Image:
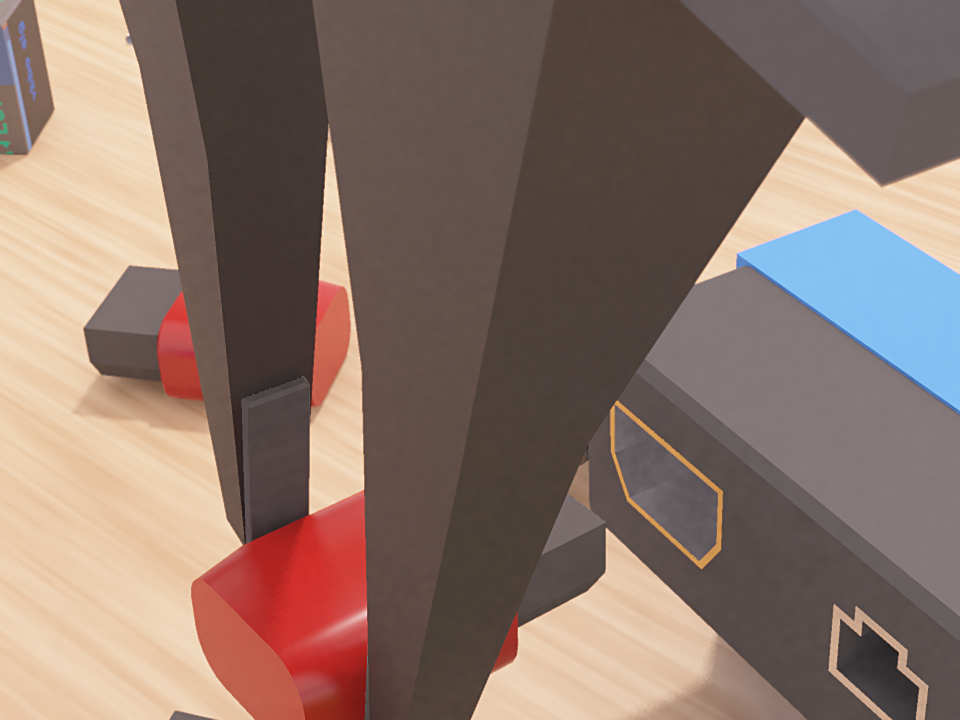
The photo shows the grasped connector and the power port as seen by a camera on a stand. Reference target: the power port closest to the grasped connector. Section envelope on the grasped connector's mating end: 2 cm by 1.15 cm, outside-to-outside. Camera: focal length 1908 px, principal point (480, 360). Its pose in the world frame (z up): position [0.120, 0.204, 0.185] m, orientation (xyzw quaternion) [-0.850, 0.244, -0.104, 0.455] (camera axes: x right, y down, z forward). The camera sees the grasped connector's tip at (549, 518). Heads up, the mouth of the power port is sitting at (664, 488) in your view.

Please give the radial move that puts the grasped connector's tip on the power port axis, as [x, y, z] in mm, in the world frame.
[0.0, 1.9, -4.4]
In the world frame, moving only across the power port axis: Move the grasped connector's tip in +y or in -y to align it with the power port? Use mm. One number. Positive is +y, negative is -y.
2
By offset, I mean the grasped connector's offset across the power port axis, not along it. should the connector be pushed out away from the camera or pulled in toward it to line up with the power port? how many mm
pushed out away from the camera, 4 mm
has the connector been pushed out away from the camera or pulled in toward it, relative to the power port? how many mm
pulled in toward the camera, 4 mm
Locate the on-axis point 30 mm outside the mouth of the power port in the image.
(442, 582)
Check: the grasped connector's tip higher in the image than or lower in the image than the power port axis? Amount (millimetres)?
Higher, 2 mm
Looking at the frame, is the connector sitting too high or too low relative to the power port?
Too high
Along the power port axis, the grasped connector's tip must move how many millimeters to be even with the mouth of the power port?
17 mm
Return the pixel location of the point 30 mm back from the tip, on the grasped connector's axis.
(324, 631)
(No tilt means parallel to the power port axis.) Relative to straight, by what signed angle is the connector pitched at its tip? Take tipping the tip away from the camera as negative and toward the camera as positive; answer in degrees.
-5°
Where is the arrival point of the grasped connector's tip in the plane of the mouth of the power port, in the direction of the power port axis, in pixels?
(674, 466)
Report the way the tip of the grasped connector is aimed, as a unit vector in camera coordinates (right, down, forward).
[0.80, -0.35, 0.49]
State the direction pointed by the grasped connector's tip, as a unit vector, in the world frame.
[0.99, 0.11, -0.02]
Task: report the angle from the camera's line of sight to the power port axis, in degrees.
63 degrees
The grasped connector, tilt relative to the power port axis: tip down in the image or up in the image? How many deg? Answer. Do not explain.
Up, 3 degrees
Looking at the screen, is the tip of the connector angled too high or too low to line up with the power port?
Too high
